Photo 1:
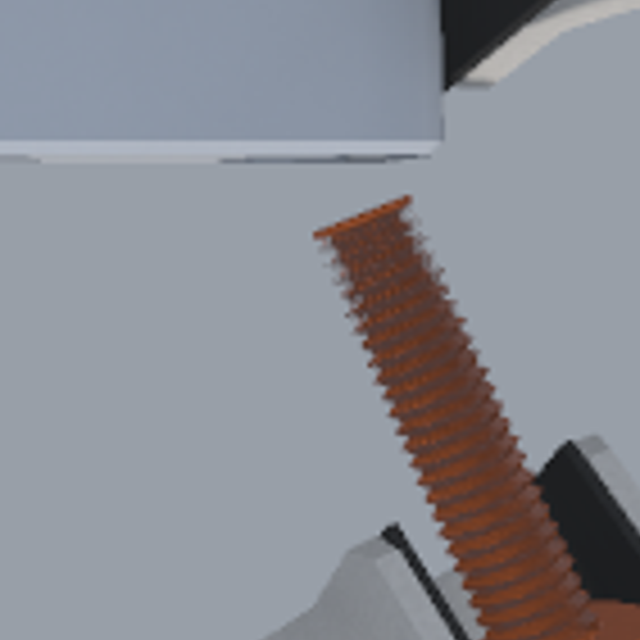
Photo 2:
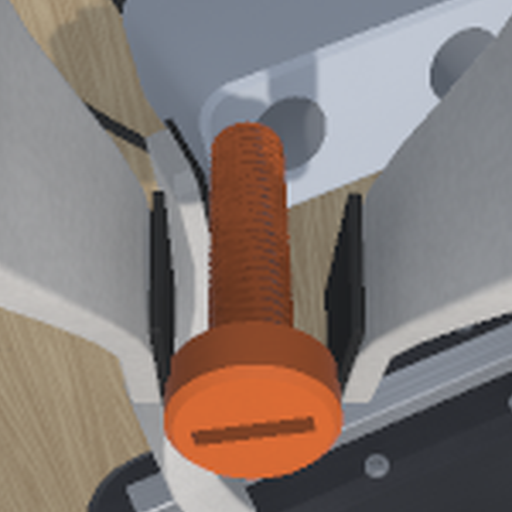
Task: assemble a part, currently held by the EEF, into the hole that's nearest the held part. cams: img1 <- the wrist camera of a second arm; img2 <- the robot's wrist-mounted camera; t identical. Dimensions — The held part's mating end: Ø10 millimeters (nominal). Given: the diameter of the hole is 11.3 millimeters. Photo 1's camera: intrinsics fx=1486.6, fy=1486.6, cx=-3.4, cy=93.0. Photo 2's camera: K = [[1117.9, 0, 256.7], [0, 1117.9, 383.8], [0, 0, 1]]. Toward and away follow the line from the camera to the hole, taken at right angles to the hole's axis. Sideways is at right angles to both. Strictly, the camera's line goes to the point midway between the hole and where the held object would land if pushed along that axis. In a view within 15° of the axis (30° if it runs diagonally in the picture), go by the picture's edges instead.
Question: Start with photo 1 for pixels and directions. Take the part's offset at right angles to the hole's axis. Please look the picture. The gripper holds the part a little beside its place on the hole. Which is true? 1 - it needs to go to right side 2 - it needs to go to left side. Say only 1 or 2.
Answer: 2

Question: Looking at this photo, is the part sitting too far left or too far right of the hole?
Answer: It's sitting too far right.

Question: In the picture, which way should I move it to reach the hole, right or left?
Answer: left

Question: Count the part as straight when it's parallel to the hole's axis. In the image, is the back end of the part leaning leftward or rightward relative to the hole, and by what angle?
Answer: Rightward, 22°

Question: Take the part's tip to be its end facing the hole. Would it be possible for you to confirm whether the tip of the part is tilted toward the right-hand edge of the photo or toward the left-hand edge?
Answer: It is tilted toward the left-hand edge.

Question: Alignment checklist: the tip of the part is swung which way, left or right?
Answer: left

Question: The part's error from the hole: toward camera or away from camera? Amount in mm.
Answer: Away from camera, 4.9 mm.

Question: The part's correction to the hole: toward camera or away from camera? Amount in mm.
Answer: Toward camera, 4.9 mm.

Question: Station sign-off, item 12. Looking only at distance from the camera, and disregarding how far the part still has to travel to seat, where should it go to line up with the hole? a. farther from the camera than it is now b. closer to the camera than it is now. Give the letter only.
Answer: b
